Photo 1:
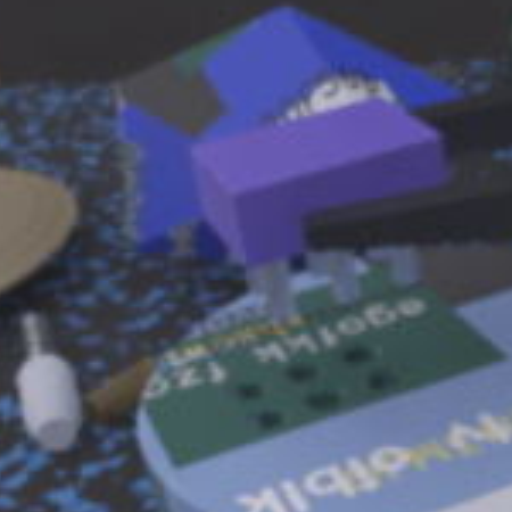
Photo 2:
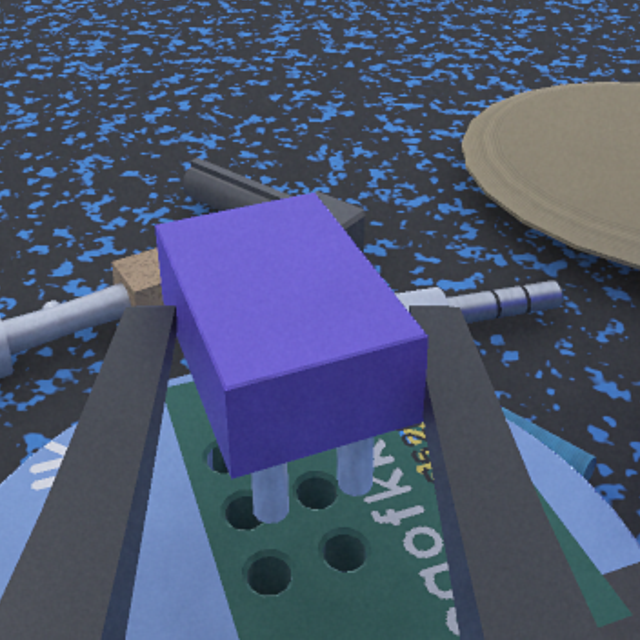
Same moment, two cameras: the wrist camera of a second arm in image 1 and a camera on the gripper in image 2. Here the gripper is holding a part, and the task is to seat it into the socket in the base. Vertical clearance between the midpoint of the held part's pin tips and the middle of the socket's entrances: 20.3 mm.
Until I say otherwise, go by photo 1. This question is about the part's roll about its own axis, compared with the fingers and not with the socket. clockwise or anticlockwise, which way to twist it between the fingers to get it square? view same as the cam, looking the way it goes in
clockwise

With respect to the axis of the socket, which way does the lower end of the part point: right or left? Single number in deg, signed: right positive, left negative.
0

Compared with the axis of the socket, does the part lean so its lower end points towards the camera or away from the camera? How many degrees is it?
Away, 2°

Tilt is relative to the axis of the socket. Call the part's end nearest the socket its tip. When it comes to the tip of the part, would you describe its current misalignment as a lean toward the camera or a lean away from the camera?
Away

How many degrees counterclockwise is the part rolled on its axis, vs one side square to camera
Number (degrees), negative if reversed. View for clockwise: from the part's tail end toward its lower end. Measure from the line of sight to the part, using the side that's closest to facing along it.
18

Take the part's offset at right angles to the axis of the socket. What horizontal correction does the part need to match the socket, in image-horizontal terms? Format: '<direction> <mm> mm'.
left 6.5 mm

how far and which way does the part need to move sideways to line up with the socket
6.5 mm left

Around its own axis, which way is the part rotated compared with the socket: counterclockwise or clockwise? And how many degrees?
Counterclockwise, 1°
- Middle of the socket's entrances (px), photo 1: (315, 384)
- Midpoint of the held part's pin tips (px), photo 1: (333, 284)
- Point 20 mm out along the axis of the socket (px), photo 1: (299, 291)
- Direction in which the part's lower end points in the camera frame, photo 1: [0.12, 0.81, 0.57]
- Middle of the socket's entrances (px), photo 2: (281, 499)
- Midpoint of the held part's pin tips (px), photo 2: (283, 432)
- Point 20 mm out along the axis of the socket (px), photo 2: (281, 402)
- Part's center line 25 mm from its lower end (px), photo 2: (278, 290)
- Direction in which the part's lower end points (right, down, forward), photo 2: [0.03, 0.91, 0.42]
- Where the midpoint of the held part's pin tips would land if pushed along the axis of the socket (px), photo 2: (284, 533)
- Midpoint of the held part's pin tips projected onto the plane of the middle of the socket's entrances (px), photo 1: (348, 378)
